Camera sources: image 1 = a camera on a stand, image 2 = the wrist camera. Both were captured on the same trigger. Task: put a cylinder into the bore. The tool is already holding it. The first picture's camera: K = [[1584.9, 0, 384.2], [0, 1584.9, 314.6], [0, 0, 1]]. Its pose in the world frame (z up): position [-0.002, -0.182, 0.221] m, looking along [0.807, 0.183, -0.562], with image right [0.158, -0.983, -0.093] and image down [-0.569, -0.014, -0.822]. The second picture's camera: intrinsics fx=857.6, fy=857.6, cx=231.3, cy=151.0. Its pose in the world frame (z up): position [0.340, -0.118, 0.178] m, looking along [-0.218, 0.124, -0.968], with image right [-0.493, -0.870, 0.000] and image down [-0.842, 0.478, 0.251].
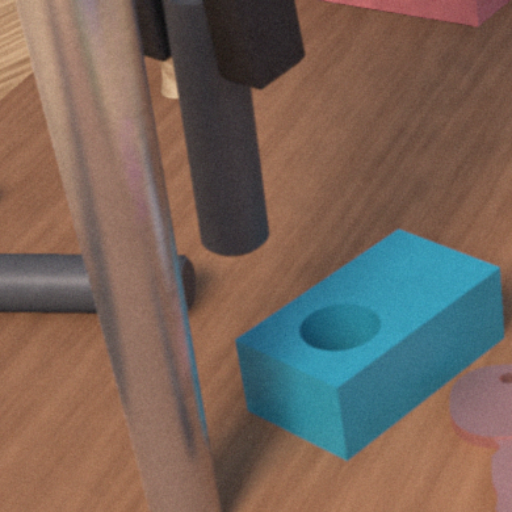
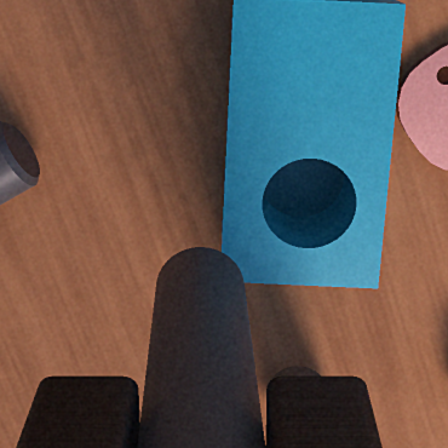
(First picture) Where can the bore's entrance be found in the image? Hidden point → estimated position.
(340, 327)
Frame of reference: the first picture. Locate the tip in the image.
(235, 240)
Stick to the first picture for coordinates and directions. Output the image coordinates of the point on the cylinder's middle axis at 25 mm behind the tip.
(222, 143)
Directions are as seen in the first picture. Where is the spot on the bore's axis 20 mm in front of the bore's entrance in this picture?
(330, 253)
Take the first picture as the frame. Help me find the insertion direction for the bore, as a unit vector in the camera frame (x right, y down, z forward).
[0.09, 0.82, 0.56]
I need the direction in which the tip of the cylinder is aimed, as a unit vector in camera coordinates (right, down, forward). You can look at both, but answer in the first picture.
[0.06, 0.81, 0.58]
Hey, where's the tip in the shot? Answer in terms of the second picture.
(200, 285)
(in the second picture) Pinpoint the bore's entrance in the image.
(309, 203)
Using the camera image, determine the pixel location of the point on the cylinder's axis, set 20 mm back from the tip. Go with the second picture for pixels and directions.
(200, 338)
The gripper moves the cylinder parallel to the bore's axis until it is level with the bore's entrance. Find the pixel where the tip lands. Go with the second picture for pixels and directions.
(204, 243)
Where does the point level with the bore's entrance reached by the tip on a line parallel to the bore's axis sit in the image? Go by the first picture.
(249, 317)
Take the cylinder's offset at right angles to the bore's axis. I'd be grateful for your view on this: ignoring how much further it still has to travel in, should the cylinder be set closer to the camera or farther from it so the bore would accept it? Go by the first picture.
closer
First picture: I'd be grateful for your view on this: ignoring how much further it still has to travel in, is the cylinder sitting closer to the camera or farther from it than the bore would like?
farther
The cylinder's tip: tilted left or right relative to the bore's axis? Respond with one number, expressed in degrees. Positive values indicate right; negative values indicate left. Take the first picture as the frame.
-1
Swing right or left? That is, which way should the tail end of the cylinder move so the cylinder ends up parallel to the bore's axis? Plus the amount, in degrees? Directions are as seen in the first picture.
Left, 1 degree
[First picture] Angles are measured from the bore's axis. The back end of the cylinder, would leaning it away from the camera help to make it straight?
Yes
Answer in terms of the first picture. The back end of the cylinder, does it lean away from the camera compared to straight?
No
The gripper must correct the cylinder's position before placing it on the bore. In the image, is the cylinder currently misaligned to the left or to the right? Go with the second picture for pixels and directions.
To the left
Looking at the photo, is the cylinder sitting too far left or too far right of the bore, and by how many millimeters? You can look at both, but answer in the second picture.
Too far left, 21.5 mm
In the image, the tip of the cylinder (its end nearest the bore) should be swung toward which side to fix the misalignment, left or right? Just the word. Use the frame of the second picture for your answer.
right
